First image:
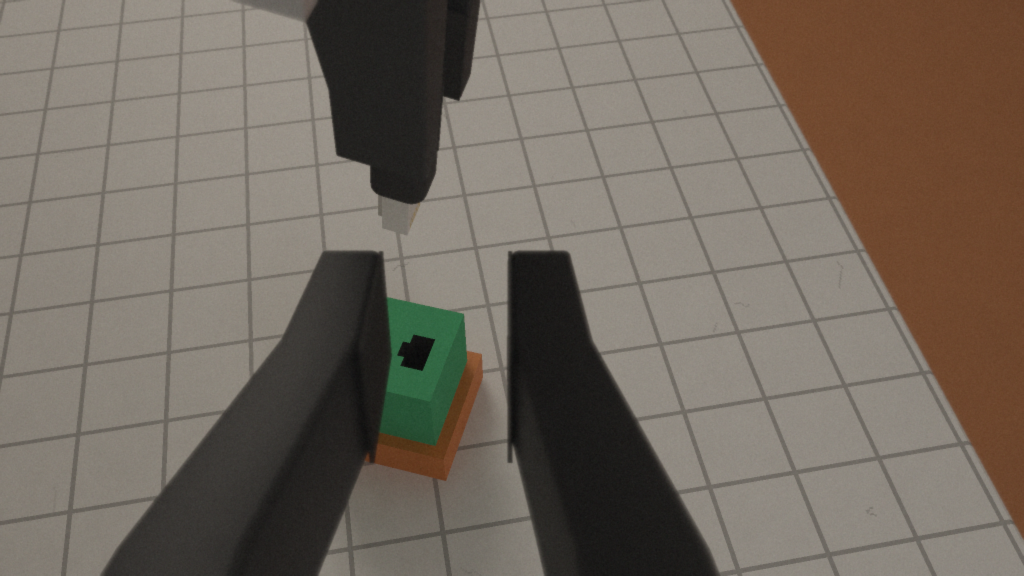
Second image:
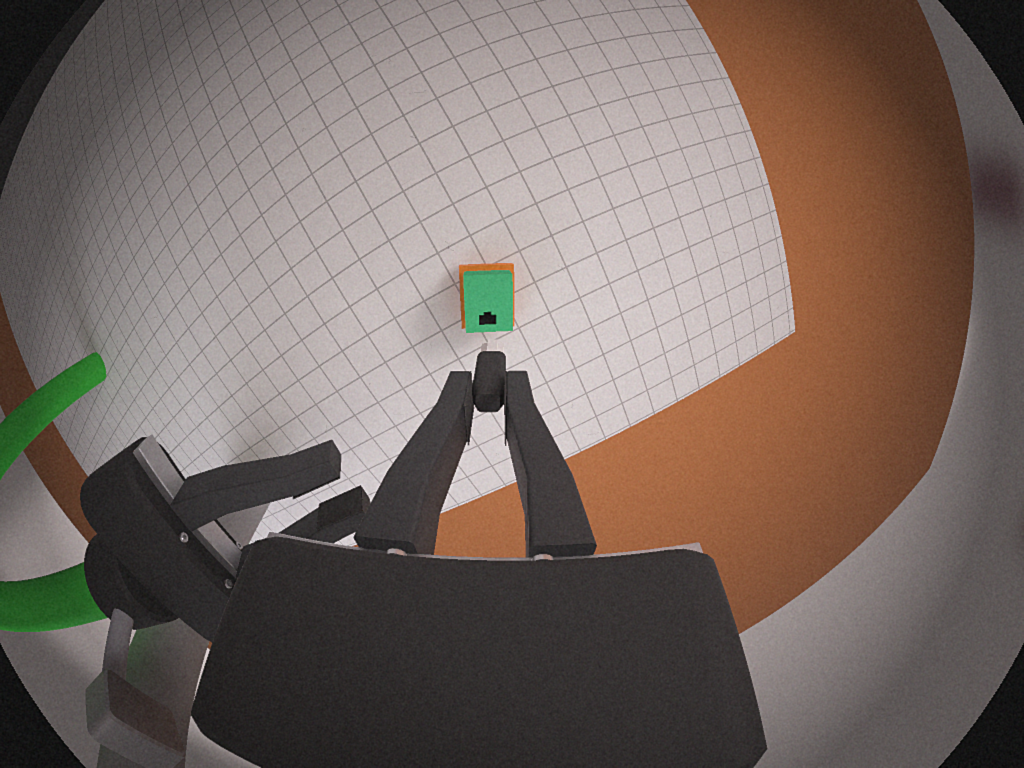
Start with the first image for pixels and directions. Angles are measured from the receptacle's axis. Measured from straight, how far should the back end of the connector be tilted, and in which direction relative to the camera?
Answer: 9°, away from the camera
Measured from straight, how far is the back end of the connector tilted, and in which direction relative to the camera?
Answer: 9°, toward the camera
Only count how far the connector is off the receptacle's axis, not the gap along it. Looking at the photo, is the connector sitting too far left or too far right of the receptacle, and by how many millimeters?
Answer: Too far right, 0.7 mm
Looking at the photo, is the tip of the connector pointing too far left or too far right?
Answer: It's pointing too far left.
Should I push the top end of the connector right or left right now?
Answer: Left
